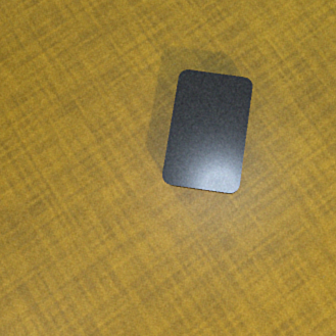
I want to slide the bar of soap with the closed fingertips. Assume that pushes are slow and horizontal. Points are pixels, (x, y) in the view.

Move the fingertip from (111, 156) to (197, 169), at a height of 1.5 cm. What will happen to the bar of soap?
It slides, and turns counterclockwise by about 30° (seen from above).
